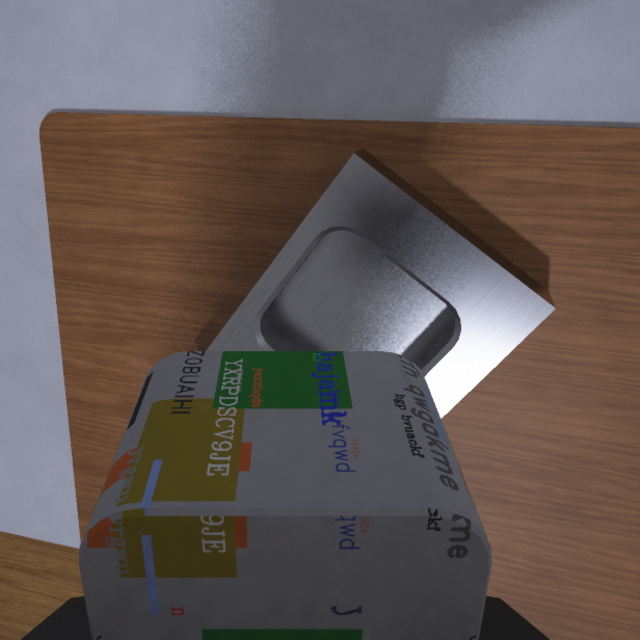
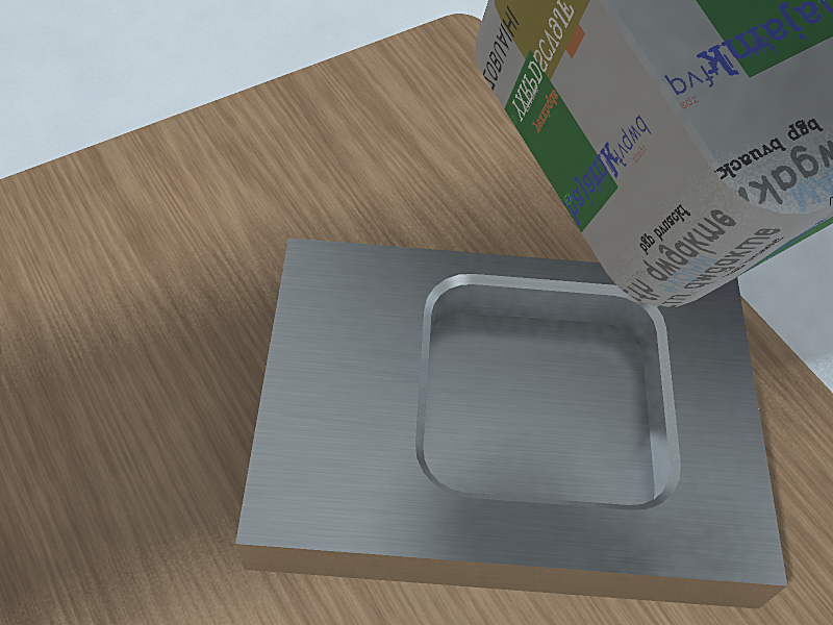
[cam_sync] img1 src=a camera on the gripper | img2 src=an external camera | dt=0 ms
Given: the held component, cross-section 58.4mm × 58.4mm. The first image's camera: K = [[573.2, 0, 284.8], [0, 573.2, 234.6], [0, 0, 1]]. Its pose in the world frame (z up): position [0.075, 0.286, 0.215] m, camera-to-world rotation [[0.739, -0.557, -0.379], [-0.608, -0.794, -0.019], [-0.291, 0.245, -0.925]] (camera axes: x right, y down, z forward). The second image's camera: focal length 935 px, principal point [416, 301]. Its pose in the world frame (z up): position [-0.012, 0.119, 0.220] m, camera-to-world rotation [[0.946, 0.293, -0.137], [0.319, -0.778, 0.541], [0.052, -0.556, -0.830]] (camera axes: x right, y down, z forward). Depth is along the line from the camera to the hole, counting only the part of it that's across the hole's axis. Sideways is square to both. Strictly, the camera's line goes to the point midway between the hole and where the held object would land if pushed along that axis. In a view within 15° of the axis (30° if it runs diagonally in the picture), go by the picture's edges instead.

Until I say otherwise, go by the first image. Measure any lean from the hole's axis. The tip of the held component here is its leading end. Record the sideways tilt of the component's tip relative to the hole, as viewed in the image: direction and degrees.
Left, 18°
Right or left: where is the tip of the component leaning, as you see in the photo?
left
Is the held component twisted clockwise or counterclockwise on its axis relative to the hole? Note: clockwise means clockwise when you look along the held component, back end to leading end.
Counterclockwise
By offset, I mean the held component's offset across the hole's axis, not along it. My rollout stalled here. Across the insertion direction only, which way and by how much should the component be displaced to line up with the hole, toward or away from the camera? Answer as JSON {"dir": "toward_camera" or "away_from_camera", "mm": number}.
{"dir": "away_from_camera", "mm": 8.4}
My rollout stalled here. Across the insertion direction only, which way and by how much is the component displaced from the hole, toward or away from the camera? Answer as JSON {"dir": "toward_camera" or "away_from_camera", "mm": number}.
{"dir": "toward_camera", "mm": 8.4}
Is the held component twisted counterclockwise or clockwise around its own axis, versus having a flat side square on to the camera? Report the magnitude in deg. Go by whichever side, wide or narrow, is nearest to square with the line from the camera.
0°
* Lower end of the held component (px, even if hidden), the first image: [285, 465]
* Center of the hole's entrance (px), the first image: [351, 328]
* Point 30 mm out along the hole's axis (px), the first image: [334, 364]
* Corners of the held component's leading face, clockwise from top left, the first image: [142, 352], [427, 352], [406, 561], [164, 561]
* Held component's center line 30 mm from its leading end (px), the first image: [285, 594]
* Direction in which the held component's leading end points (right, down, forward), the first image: [0.00, -0.35, 0.94]
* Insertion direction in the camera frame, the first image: [0.29, -0.24, 0.93]
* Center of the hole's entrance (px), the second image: [546, 383]
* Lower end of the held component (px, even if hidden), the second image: [688, 101]
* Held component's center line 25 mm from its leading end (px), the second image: [758, 16]
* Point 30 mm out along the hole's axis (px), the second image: [569, 317]
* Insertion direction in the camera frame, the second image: [-0.05, 0.56, 0.83]
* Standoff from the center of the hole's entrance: 93.4 mm
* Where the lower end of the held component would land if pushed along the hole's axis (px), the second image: [578, 376]
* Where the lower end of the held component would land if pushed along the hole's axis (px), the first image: [358, 308]
